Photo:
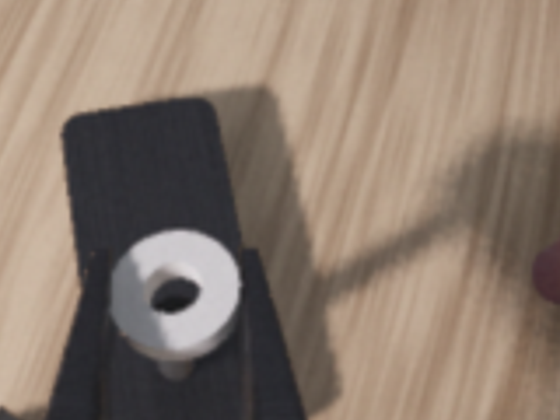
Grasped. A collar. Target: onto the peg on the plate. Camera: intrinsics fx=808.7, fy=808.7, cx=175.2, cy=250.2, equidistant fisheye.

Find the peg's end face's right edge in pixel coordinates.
[196, 317]
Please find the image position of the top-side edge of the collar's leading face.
[180, 247]
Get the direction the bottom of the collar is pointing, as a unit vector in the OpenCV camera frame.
[0.17, 0.52, 0.84]
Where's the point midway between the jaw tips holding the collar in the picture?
[175, 271]
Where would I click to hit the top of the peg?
[176, 317]
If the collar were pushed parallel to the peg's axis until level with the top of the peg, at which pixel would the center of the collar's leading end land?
[178, 313]
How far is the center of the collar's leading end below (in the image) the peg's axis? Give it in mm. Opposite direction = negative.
-1
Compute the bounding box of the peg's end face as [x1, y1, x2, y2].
[155, 298, 196, 338]
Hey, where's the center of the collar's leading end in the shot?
[178, 302]
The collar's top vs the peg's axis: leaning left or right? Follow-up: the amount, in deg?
Can't tell exactly from this view: probably between 30 degrees left and 1 degree left. I'd look again from closer, or from another side.
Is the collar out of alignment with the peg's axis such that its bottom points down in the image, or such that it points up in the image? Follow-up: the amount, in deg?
Can't tell exactly from this view: probably between 4 degrees down and 33 degrees down. I'd look again from closer, or from another side.
